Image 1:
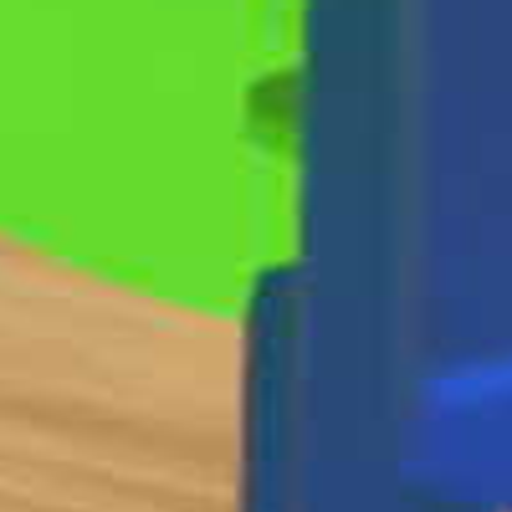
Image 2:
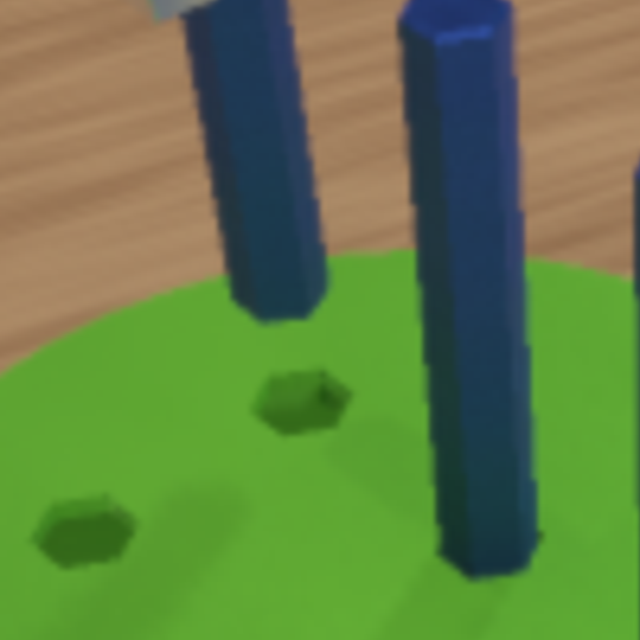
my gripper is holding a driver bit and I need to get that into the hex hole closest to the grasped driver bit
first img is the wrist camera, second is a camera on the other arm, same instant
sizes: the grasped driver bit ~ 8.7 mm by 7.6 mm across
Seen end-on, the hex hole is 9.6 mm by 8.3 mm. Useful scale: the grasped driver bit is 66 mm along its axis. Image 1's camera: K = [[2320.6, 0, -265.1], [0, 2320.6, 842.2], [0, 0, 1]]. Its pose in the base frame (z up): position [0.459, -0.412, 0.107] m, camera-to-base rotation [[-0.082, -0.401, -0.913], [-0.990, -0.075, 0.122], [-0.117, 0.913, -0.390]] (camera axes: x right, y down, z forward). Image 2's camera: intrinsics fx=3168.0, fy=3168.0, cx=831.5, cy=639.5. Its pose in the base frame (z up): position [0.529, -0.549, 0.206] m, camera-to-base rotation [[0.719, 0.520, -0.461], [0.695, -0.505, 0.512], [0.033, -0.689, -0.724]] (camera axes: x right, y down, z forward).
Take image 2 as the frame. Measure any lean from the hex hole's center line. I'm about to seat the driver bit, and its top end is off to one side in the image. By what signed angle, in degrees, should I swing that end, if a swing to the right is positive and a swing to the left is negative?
1.8°
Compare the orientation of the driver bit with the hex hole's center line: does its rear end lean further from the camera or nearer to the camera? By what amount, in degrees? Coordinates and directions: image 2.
1.0 degrees further
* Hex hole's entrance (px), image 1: (319, 113)
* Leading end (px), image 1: (318, 291)
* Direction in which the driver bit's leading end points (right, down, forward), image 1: [0.10, -0.93, 0.36]
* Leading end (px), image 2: (281, 298)
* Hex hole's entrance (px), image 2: (301, 401)
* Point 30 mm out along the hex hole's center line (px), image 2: (269, 133)
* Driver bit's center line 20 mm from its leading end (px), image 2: (251, 110)
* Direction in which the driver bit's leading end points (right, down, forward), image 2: [0.00, 0.70, 0.72]
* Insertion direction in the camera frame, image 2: [-0.03, 0.69, 0.72]
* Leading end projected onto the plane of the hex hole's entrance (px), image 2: (294, 399)
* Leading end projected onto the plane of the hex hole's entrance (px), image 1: (322, 122)
